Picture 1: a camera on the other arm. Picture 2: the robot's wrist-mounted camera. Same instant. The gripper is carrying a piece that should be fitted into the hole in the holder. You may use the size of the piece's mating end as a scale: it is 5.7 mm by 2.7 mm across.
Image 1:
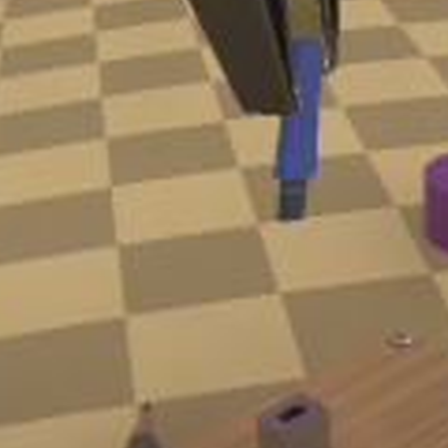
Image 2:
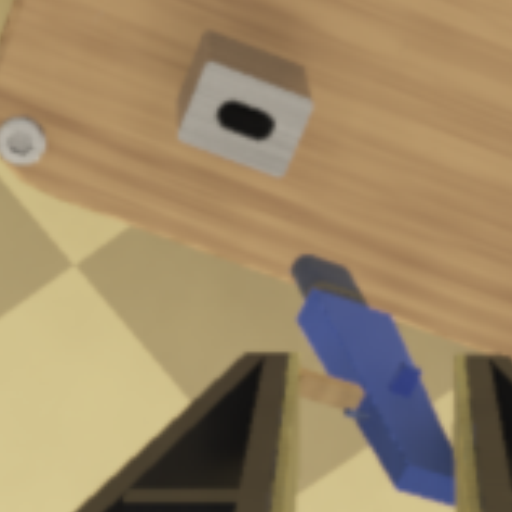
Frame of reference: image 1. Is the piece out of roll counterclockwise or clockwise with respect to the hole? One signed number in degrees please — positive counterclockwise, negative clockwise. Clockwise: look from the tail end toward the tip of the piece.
-3
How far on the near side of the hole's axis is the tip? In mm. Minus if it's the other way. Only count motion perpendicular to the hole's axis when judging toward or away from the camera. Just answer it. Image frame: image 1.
-4
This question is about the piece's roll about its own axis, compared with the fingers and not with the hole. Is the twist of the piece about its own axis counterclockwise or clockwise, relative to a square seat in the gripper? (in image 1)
clockwise
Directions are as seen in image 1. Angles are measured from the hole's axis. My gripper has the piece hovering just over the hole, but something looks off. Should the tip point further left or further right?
Further right.
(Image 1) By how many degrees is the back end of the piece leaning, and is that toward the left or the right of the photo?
9°, toward the right.
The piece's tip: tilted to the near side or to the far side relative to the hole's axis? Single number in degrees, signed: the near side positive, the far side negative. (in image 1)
6
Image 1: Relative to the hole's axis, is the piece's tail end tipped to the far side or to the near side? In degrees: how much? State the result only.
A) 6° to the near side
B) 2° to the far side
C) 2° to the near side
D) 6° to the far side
D
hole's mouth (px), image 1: x=292, y=413
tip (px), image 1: x=290, y=218
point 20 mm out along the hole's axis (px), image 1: x=285, y=327
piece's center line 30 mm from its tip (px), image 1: x=305, y=60
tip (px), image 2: x=320, y=272
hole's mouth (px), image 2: x=245, y=120
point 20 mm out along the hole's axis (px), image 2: x=253, y=186
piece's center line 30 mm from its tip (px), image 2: x=417, y=457
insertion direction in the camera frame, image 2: [-0.11, -0.39, 0.91]
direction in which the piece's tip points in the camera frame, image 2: [-0.27, -0.46, 0.84]
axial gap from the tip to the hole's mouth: 41 mm
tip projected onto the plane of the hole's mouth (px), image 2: x=292, y=123
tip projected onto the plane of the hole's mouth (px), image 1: x=304, y=400
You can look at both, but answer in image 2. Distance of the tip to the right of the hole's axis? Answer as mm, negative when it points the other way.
5
